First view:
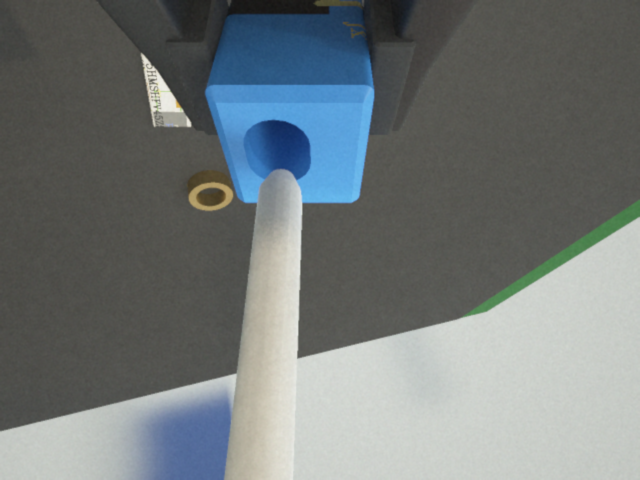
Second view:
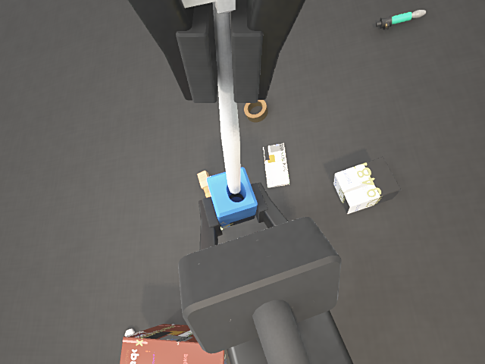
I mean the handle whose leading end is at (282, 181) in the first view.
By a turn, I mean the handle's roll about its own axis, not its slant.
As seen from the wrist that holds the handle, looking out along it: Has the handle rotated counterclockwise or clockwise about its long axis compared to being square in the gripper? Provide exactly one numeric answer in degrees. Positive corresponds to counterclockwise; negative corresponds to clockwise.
18

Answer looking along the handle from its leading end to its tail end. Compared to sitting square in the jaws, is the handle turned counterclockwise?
no

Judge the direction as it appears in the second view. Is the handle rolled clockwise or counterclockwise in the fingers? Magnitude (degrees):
counterclockwise, 18 degrees

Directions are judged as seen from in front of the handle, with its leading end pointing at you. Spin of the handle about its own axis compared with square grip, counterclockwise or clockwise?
clockwise

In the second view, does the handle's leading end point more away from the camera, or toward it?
away
